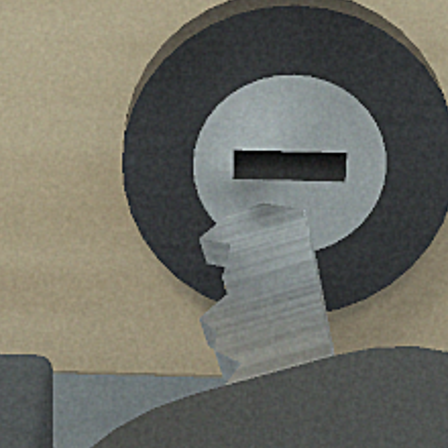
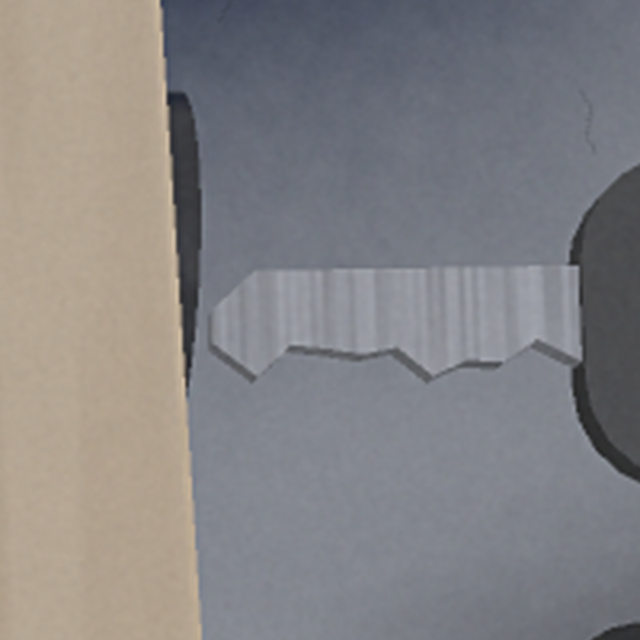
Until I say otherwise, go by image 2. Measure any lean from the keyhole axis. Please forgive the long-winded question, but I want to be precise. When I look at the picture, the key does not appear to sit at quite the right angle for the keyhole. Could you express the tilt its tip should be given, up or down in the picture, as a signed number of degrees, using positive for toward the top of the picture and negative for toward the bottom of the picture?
+2°
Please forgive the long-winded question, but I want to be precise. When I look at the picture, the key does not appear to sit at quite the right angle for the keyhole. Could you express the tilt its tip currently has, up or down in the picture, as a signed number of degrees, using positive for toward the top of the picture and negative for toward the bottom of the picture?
-2°
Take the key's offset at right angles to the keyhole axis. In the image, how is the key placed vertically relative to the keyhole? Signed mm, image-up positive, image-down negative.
-3.9 mm
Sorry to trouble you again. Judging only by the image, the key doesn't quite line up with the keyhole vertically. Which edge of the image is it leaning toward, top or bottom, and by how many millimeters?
Bottom, 3.9 mm
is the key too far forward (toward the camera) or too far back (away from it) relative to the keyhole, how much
too far back, 0.8 mm
